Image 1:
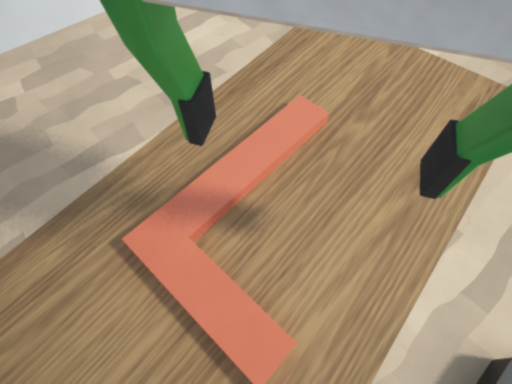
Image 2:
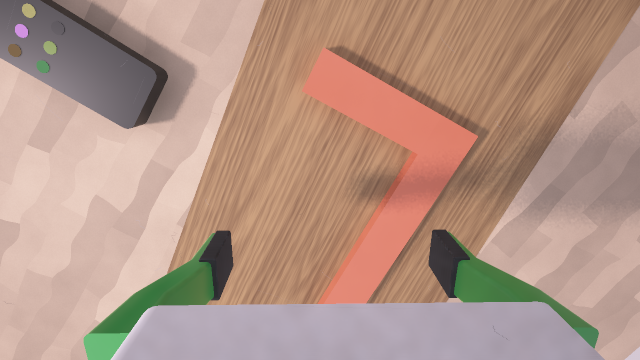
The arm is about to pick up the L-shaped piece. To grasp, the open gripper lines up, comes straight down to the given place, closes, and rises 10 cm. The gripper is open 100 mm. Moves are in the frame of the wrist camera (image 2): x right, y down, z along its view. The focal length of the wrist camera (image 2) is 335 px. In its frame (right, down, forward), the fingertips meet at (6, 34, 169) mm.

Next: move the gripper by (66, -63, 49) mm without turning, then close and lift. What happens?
It's held firmly, and lifts cleanly.

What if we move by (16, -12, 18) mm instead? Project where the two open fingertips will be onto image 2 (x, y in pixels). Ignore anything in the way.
(269, 221) and (447, 220)

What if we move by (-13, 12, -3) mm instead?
(204, 274) and (405, 273)

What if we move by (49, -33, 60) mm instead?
(326, 181) and (471, 181)

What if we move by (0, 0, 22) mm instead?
(242, 240) and (417, 239)

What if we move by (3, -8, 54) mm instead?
(258, 219) and (408, 218)

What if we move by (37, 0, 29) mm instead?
(307, 239) and (475, 238)

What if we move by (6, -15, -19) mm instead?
(233, 223) and (456, 223)

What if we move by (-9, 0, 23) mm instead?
(227, 239) and (401, 238)
